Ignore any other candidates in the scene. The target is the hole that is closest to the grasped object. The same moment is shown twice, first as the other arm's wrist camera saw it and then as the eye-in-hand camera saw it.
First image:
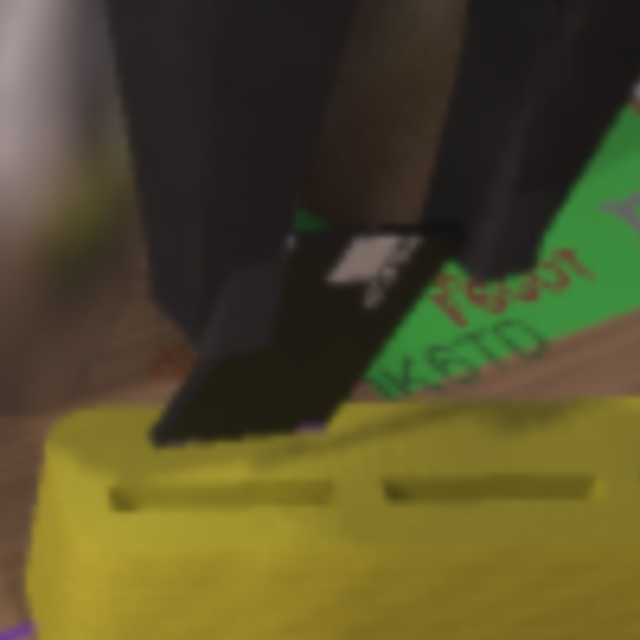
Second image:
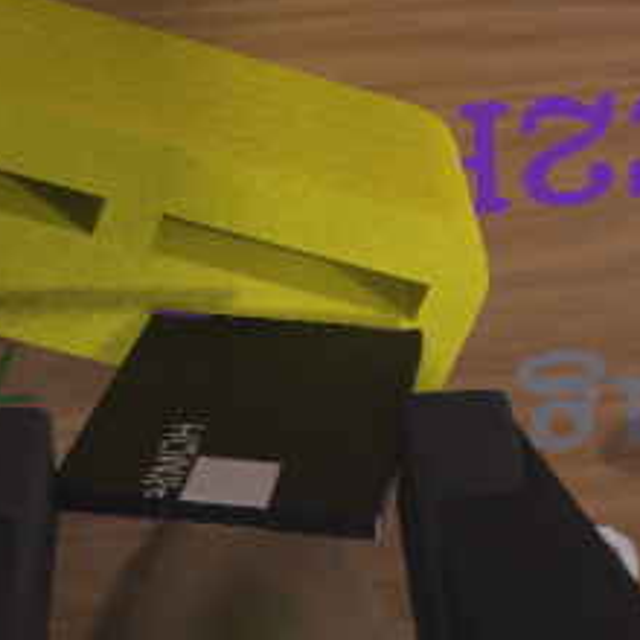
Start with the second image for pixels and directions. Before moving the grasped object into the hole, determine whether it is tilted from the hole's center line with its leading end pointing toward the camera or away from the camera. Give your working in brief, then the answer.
Leading end at [287, 329]
30 mm back along its center line: [217, 499]
If it were straight, that would be at [307, 583]
The difference has a component of 76.6 px toward the camera
At about 10.57 px/mm, that's 76.6 / 10.57 = 7.2 mm
Its back end leans asin(7.2 / 30) = 14° that way, so its leading end points away from the camera
Answer: Away

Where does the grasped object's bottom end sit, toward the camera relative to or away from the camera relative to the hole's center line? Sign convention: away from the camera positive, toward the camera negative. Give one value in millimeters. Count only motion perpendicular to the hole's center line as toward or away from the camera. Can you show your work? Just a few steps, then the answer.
The second image: leading end at [287, 329], hole at [290, 268]
The first image: leading end at [236, 433], hole at [225, 494]
Let g be the gap along the axis, d the offset away from the second image's camera, and s the offset to the right in the second image
s ≈ -0.7 mm
In the second image it looks 5.3 mm out along the axis: 0.58 g + 0.82 d = 5.3
In the first image it looks -0.1 mm across the axis (right is positive): -0.69 d - 0.72 s = -0.1
Solving: g = 7.9 mm, d = 0.9 mm
Answer: 0.9

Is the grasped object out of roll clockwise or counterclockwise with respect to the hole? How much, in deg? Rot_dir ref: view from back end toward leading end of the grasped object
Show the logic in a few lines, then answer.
Across its leading end, its midline runs from [155, 319] to [423, 340]
Matched to the hole, that would run from [163, 276] to [413, 382]
So it's rolled about 20° counterclockwise
Answer: Counterclockwise, 20°

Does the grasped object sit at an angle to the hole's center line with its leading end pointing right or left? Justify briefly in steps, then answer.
Leading end at [287, 329]
30 mm back along its center line: [217, 499]
If it were straight, that would be at [307, 583]
The difference has a component of 82.9 px left
At about 13.82 px/mm, that's 82.9 / 13.82 = 6.0 mm
Its back end leans asin(6.0 / 30) = 12° that way, so its leading end points right
Answer: Right
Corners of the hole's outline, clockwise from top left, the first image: [105, 485], [334, 479], [343, 504], [113, 511]
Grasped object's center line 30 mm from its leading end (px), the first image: [370, 245]
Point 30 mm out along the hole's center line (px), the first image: [271, 276]
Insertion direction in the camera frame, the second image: [-0.06, -0.42, 0.91]
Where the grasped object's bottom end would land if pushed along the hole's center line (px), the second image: [283, 277]
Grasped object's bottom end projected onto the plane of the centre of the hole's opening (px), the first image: [225, 487]
